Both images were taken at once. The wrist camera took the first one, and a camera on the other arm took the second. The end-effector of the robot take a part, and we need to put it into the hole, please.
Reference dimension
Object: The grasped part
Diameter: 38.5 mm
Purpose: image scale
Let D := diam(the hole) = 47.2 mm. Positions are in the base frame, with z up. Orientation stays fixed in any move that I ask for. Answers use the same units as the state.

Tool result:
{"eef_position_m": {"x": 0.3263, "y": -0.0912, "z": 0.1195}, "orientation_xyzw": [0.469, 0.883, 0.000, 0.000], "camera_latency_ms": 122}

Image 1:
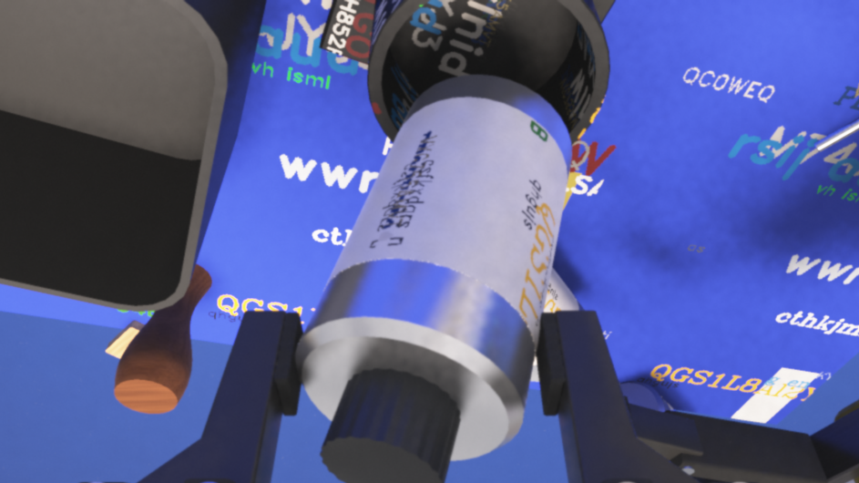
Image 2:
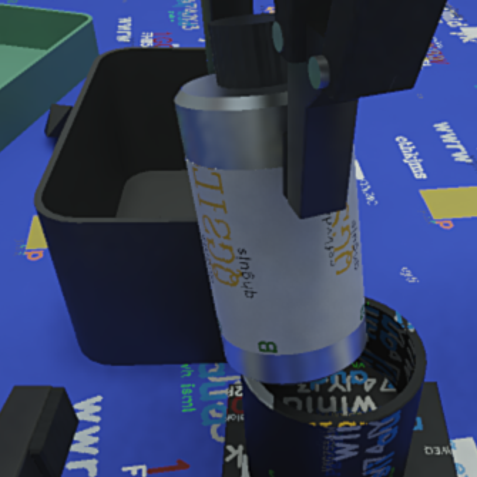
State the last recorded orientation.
[0.469, 0.883, 0.000, 0.000]
